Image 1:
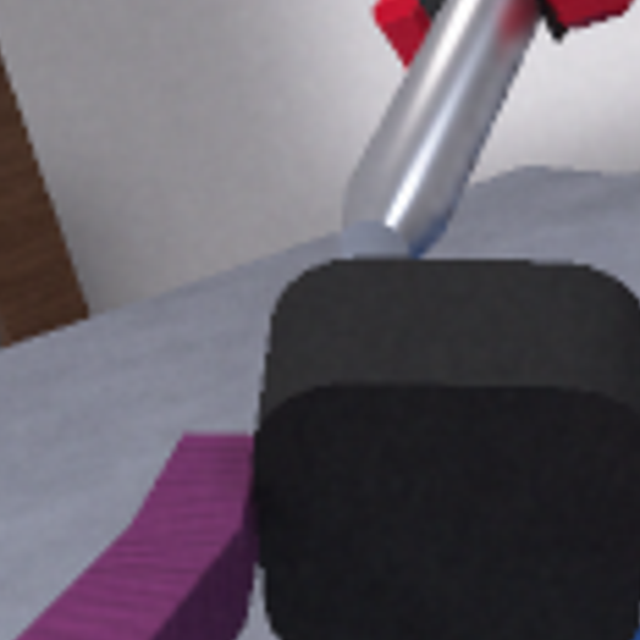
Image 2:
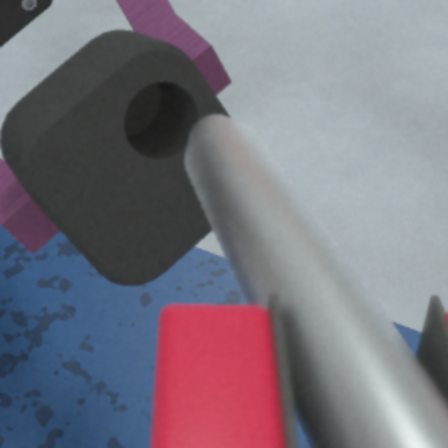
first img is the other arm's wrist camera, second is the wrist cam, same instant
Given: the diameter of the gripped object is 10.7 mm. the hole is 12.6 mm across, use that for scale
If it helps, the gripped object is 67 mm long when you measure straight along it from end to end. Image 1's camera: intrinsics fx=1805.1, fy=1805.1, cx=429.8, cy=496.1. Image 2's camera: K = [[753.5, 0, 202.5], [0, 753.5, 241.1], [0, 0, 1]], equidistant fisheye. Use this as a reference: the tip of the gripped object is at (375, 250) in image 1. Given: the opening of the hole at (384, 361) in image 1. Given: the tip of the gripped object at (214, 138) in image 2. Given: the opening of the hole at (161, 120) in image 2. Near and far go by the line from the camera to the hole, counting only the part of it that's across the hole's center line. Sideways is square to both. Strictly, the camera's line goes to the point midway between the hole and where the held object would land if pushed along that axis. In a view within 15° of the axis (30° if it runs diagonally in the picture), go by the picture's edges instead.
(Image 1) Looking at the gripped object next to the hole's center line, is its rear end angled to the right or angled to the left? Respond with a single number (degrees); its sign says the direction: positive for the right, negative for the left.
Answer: 14
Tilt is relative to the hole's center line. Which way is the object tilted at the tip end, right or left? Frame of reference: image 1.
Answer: Left
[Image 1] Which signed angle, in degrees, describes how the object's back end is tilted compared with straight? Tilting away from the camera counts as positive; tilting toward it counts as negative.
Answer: -3°
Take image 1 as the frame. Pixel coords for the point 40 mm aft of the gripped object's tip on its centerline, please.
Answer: (483, 32)
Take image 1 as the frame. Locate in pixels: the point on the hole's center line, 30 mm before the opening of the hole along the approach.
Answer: (397, 171)
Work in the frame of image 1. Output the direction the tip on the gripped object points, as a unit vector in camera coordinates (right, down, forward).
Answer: [-0.28, 0.70, -0.66]
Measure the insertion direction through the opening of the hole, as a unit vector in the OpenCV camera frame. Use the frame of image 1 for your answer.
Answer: [-0.03, 0.70, -0.71]
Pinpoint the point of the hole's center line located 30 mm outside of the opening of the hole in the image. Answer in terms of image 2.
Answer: (254, 175)
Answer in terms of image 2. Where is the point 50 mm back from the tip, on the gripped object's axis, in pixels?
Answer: (344, 366)
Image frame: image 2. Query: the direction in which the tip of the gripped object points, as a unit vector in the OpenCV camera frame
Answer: [-0.21, -0.50, 0.84]
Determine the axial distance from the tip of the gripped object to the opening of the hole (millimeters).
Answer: 16.3 mm
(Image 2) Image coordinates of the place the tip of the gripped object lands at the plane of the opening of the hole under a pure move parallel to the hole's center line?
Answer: (168, 113)
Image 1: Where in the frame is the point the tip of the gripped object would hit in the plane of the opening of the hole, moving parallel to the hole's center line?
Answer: (366, 359)
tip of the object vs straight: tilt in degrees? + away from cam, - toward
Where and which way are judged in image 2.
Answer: +7°
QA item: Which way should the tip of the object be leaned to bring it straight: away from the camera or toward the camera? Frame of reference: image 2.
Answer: The tip should be leaned 7° toward the camera.
